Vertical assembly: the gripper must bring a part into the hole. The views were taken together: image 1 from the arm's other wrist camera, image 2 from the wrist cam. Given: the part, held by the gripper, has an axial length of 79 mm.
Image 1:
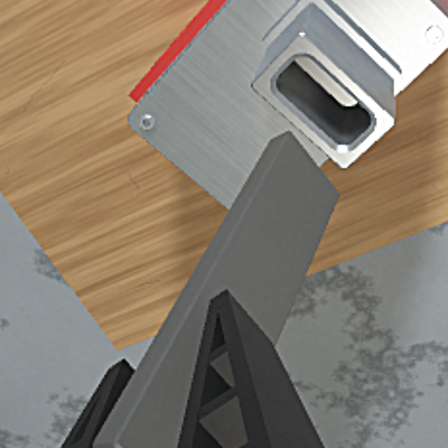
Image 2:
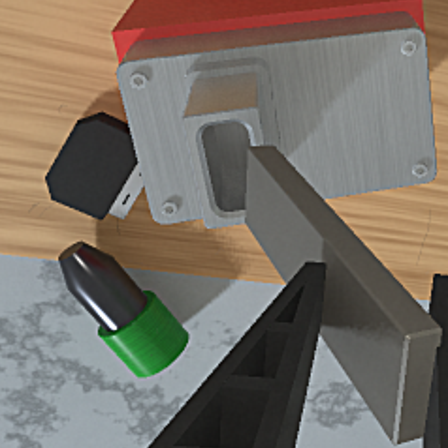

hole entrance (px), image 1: (323, 104)
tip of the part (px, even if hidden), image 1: (305, 166)
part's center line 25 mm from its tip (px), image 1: (268, 241)
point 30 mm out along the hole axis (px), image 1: (313, 157)
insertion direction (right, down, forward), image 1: [0.10, -0.45, 0.89]
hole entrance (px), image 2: (231, 170)
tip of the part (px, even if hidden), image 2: (259, 184)
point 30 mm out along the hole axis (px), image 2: (225, 227)
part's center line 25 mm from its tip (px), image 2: (295, 231)
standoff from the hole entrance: 18 mm
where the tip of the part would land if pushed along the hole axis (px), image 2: (259, 152)
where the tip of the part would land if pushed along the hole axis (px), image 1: (312, 134)
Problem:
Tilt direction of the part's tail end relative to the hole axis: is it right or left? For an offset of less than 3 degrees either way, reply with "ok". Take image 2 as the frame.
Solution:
right
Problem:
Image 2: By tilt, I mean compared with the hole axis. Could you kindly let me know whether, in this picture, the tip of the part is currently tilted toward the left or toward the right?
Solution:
The tip is tilted toward the left.
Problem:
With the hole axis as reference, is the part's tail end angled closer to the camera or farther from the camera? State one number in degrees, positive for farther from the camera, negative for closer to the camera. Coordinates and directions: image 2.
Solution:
-3
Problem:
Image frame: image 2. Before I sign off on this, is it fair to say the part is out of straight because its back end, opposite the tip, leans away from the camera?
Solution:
No
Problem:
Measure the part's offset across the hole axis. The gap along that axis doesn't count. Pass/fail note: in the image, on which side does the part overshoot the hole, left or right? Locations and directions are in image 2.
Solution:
Right
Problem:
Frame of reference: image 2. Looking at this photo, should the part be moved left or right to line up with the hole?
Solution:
It should be moved left.
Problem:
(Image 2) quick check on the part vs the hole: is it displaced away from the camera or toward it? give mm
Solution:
toward the camera, 5 mm
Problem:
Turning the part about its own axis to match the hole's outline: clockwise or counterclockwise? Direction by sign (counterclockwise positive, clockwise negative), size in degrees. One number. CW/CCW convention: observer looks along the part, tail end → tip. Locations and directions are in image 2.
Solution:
+12
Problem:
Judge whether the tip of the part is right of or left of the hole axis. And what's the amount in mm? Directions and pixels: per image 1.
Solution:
1 mm left
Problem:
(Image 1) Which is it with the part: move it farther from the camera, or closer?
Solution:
Move it closer to the camera, 8 mm.
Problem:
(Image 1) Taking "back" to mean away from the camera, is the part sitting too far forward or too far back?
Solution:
too far back
